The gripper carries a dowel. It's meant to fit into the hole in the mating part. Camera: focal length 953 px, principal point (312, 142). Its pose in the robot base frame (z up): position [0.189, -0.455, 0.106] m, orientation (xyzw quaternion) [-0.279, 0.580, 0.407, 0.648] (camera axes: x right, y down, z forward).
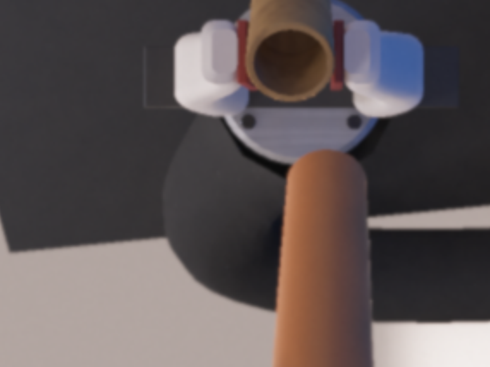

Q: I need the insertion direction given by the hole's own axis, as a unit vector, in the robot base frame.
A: [0.90, 0.42, 0.10]
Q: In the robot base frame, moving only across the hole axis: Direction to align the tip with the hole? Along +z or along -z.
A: +z
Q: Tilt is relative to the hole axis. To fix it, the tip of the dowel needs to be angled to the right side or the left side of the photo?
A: It needs to be angled to the left side.
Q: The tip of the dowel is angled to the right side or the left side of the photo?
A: It is angled to the right side.
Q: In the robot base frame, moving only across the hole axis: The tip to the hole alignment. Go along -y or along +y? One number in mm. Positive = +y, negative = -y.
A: -5.5
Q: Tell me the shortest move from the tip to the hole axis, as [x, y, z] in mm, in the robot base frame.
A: [2.0, -5.5, 5.7]
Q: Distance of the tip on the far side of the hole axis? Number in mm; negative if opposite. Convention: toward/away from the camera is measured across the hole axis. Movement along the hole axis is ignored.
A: +4.7
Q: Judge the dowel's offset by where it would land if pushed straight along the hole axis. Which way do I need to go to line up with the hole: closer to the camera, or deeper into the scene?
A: Closer to the camera.
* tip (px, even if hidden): (327, 177)
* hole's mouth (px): (290, 63)
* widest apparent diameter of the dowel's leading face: 59 px
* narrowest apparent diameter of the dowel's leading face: 49 px
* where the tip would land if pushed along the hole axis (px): (323, 82)
